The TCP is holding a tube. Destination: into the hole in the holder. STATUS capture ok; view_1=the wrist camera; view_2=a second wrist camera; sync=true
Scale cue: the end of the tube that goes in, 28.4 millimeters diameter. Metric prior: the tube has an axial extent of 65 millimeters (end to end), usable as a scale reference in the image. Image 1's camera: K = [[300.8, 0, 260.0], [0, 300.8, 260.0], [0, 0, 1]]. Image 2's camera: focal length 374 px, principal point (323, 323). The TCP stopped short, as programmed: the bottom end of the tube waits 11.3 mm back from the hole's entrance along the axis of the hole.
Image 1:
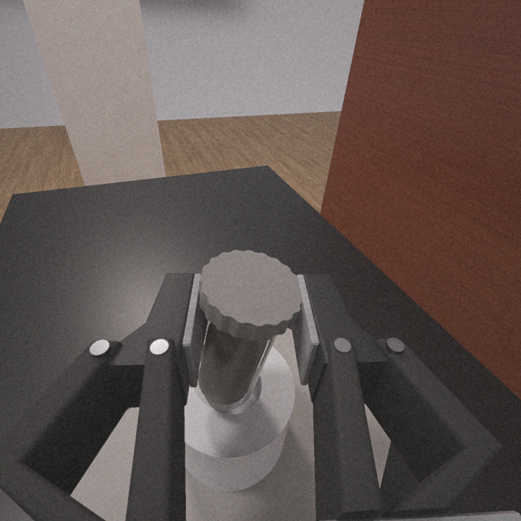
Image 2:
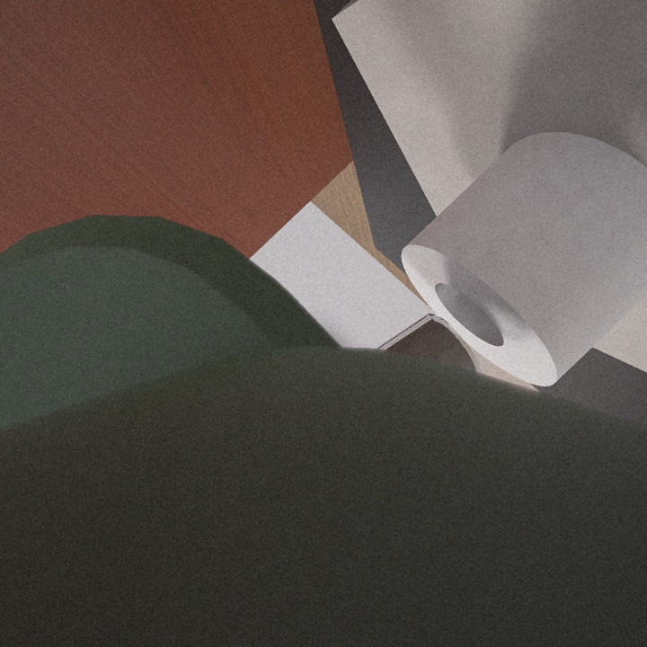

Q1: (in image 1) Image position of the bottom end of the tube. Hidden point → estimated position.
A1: (223, 380)
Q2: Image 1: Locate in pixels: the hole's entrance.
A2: (232, 384)
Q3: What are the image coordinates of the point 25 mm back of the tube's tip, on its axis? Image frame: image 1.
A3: (233, 350)
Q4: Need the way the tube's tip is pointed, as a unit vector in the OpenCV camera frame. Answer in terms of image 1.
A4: [-0.23, 0.75, 0.62]
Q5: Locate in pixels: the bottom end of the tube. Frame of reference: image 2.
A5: (455, 347)
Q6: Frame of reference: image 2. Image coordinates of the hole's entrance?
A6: (467, 314)
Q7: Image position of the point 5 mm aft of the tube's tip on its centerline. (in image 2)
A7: (443, 355)
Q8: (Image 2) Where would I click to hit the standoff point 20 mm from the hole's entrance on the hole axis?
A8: (424, 355)
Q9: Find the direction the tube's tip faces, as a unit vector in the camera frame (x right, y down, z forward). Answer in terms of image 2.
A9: [0.83, -0.55, 0.01]
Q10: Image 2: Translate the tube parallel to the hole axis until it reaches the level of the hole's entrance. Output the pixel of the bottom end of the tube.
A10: (480, 323)
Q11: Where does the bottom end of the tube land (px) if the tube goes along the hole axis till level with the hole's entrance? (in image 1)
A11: (224, 392)
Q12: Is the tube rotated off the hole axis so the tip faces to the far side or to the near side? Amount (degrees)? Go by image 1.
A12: 1° to the far side
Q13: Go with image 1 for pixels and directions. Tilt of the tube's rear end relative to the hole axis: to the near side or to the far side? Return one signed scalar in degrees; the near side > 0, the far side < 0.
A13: 1
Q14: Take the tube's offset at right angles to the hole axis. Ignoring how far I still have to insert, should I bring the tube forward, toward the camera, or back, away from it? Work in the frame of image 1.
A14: I should bring it back.
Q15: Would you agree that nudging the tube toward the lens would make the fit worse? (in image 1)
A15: Yes
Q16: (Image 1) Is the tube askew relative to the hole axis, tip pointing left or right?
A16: left
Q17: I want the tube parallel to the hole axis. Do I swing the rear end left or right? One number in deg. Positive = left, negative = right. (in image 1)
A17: 10
